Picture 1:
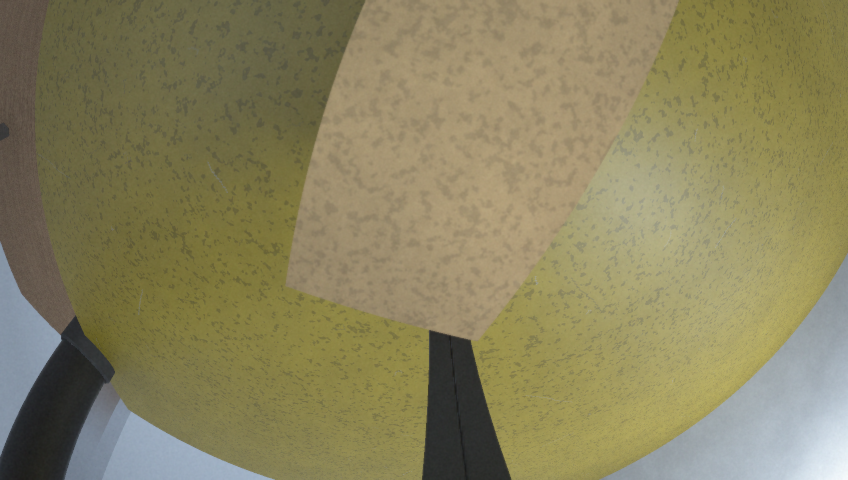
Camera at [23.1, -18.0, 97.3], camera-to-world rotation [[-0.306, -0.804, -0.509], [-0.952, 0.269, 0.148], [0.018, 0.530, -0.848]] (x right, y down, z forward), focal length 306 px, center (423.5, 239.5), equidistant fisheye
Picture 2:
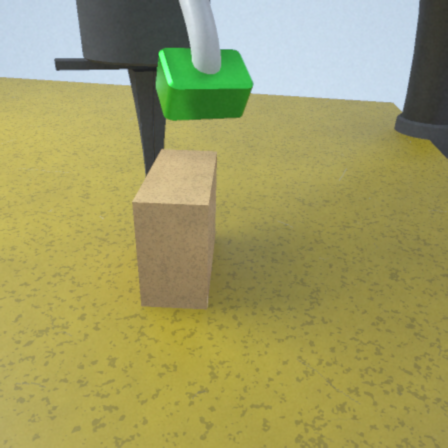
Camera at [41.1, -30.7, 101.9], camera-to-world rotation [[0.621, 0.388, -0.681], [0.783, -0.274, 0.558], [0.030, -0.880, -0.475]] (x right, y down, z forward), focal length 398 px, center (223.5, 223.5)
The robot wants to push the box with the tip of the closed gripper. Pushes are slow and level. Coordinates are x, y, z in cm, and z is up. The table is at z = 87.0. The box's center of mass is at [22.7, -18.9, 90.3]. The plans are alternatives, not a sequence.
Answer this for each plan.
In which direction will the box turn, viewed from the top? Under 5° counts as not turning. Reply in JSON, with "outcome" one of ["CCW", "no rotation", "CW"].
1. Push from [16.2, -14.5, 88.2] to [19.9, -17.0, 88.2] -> {"outcome": "no rotation"}
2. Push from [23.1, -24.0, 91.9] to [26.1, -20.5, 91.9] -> {"outcome": "CCW"}
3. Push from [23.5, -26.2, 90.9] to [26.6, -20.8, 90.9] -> {"outcome": "CCW"}
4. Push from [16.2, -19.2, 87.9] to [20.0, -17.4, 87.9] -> {"outcome": "CW"}
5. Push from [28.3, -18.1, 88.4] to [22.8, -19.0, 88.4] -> {"outcome": "CW"}
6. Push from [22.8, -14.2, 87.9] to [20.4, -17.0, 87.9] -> {"outcome": "CCW"}
